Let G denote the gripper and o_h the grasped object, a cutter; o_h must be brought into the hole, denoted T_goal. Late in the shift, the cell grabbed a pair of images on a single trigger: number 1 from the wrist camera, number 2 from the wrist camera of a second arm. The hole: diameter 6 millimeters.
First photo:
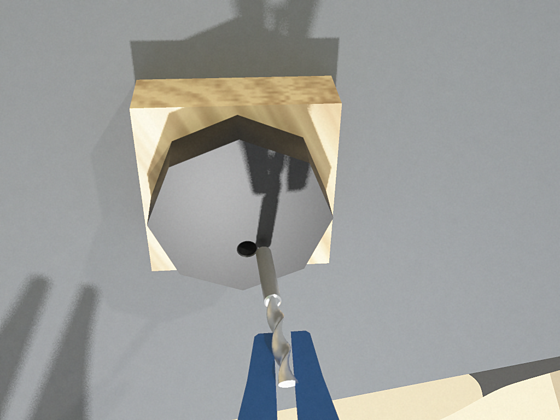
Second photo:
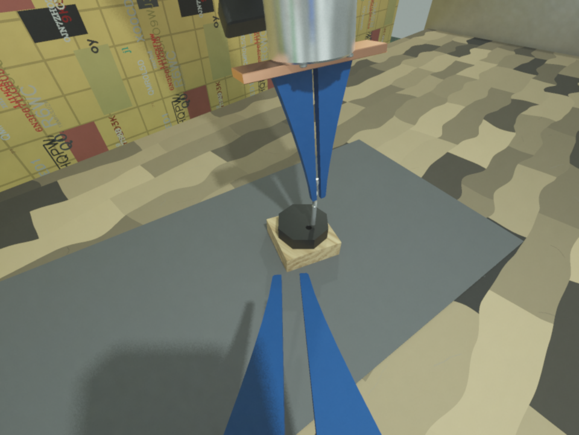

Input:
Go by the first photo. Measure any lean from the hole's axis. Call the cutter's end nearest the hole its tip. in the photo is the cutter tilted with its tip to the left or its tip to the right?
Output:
left
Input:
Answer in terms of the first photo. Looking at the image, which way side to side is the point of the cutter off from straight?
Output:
Left
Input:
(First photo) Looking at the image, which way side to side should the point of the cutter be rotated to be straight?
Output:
Right
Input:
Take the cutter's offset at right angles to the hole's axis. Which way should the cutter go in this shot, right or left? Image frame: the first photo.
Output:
It should go left.
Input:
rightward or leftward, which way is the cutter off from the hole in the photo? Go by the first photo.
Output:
rightward
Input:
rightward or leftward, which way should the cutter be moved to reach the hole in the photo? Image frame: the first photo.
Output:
leftward
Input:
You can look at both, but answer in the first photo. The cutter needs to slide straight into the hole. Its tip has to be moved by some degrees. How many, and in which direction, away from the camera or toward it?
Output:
4.7 degrees, toward the camera.
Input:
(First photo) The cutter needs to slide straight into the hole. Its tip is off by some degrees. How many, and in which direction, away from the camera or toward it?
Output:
4.7 degrees, away from the camera.
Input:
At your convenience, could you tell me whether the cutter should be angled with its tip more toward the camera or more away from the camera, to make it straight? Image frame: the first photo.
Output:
Toward
